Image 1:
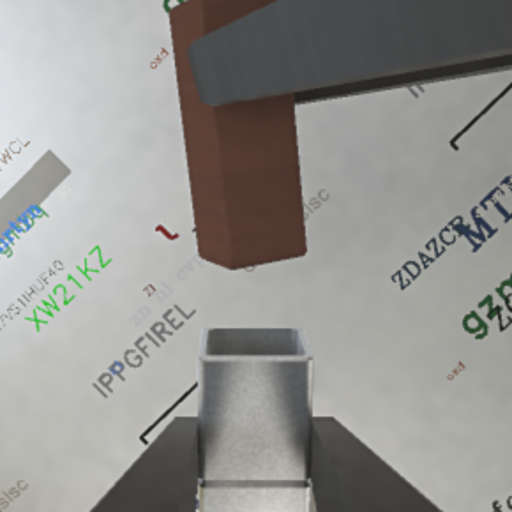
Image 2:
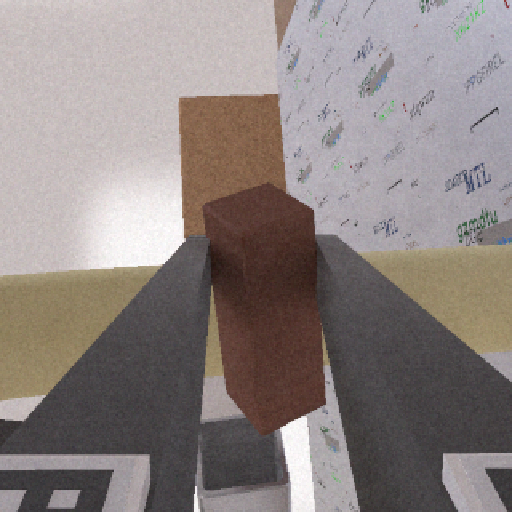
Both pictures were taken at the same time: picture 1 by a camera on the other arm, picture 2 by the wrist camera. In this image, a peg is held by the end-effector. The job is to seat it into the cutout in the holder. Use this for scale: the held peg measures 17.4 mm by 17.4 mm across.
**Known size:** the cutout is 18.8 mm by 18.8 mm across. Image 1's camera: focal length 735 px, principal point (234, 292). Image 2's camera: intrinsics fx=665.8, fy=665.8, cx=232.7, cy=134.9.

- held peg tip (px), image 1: (251, 257)
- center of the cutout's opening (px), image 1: (254, 341)
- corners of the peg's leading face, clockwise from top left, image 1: (202, 259), (269, 246), (304, 256), (232, 270)
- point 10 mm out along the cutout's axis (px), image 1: (254, 292)
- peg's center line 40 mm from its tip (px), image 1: (230, 55)
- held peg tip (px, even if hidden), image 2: (275, 399)
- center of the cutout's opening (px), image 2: (239, 450)
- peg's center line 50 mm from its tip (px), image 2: (256, 207)
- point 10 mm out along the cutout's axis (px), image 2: (236, 421)
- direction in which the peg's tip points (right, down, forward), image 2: [0.10, 0.93, 0.35]
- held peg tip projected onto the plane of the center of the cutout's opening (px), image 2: (277, 444)
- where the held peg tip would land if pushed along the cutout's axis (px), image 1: (251, 328)
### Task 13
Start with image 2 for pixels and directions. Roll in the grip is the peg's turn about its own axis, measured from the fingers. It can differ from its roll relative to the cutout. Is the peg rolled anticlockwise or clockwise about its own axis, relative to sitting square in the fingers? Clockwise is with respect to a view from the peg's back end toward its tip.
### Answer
anticlockwise
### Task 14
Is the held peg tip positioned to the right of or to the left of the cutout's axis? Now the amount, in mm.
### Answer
right, 9.4 mm
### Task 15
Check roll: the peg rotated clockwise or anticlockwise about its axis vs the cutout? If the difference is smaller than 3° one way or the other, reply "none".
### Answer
anticlockwise
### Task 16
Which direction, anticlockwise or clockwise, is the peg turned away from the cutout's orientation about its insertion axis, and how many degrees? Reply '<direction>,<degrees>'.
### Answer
anticlockwise,24
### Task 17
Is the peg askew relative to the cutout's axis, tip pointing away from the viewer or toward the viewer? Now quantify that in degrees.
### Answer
toward, 6°
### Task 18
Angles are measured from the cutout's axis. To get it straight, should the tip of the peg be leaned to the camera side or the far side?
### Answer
Lean it 6° to the far side.
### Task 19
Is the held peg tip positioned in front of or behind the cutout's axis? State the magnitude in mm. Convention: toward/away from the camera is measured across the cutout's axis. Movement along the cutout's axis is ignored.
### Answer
behind, 1.0 mm
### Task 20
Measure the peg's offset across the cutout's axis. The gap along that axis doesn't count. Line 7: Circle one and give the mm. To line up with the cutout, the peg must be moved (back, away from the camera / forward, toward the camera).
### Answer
Forward, toward the camera, 1.0 mm
